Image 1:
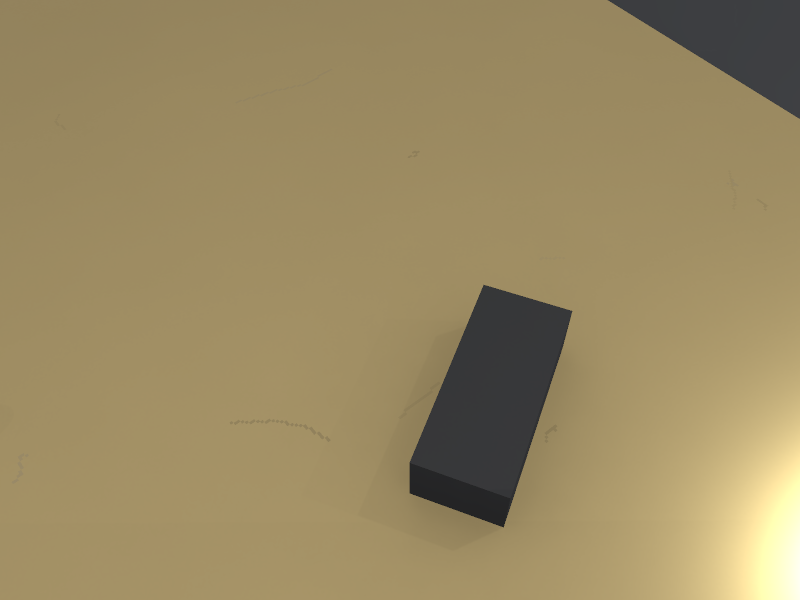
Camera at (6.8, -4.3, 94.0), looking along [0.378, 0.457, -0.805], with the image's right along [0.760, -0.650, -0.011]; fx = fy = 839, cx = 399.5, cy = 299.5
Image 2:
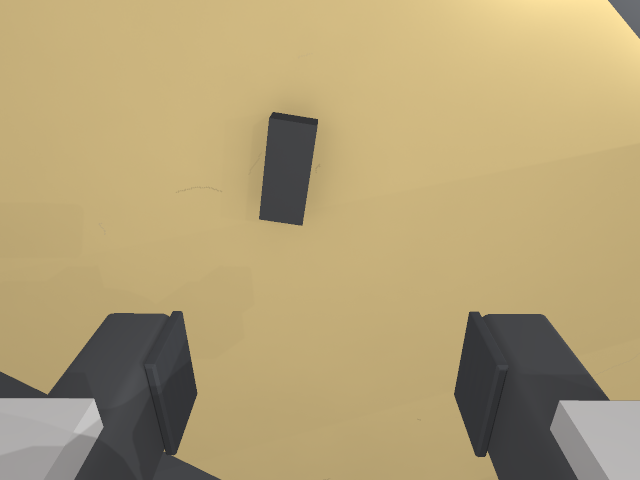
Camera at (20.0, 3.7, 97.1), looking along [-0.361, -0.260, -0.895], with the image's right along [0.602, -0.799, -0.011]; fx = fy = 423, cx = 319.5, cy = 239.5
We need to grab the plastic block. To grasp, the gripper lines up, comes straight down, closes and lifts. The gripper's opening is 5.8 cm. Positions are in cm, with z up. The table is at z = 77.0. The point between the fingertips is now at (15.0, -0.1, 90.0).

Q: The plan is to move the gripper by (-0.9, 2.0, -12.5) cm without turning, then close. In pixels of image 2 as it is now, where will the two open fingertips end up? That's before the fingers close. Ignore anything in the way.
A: (219, 165) and (341, 165)

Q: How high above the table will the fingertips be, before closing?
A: 0.5 cm

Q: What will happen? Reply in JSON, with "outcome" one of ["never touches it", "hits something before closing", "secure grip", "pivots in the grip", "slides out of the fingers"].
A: {"outcome": "secure grip"}

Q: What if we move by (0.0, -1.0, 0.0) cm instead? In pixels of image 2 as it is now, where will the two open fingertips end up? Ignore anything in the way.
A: (231, 375) and (493, 376)

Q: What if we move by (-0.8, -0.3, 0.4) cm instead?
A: (178, 394) and (448, 395)

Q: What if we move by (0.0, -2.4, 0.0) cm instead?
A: (283, 403) and (536, 404)

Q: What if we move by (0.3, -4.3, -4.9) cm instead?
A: (345, 309) and (514, 310)
